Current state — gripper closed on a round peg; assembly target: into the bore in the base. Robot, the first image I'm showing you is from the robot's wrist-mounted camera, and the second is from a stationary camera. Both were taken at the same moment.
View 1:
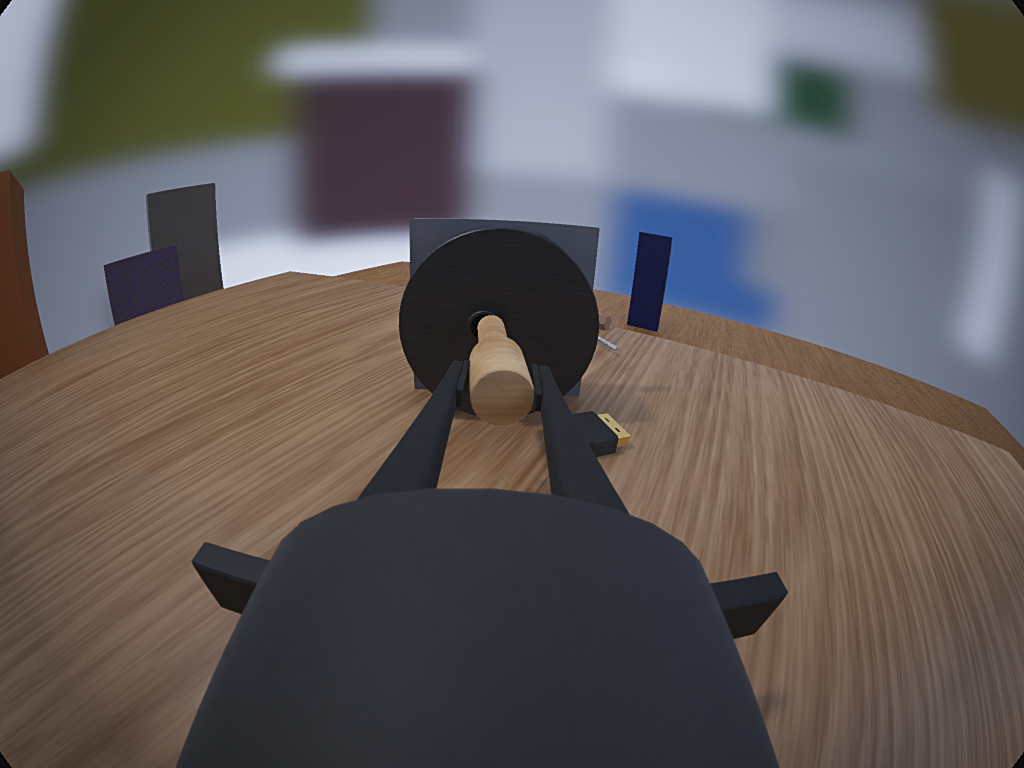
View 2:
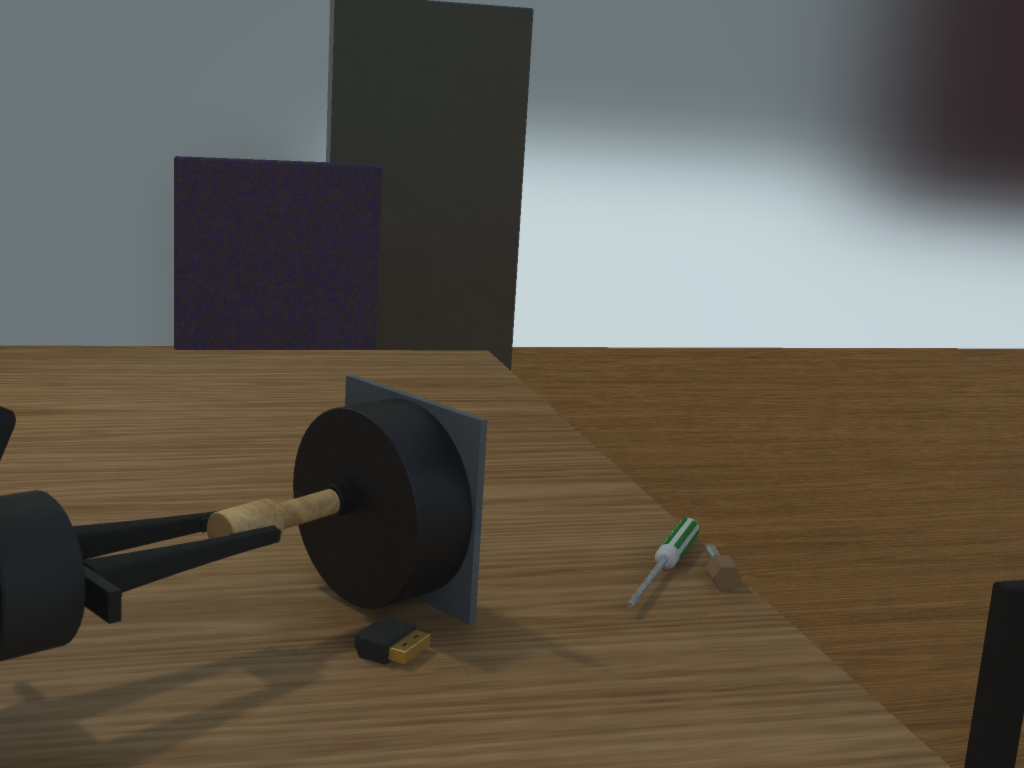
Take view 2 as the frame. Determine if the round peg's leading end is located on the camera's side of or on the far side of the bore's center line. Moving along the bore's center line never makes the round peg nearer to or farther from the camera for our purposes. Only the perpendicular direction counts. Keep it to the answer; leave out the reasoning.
Camera's side

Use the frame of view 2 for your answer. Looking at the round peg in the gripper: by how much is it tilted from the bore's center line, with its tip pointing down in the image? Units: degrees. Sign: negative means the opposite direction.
-3

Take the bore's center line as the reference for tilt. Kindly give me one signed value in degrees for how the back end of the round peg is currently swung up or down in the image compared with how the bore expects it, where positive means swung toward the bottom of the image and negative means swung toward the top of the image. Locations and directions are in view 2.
+3°

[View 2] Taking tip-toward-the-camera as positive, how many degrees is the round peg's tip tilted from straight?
-5 degrees

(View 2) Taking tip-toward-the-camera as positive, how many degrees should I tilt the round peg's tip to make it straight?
5 degrees

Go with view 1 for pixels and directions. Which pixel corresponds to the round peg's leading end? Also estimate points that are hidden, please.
[490, 327]

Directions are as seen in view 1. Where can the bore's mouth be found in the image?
[483, 327]

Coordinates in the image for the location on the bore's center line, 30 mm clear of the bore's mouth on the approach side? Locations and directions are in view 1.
[479, 349]

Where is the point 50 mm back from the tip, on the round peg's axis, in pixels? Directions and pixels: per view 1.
[498, 370]

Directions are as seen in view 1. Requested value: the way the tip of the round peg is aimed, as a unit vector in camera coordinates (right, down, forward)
[-0.10, -0.45, 0.89]

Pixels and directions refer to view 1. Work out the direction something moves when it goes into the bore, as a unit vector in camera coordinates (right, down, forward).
[0.00, -0.44, 0.90]

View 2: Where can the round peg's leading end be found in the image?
[333, 500]

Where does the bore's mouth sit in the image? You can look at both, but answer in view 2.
[332, 500]

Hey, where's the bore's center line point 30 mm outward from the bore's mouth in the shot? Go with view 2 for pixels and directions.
[284, 511]

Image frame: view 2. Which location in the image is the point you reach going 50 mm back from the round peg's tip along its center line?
[256, 523]

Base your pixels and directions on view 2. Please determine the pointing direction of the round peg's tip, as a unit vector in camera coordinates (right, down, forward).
[0.64, -0.15, 0.75]

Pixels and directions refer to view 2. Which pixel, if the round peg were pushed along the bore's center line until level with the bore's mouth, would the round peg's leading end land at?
[336, 500]

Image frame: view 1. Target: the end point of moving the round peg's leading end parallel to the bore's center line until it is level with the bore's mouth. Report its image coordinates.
[491, 325]
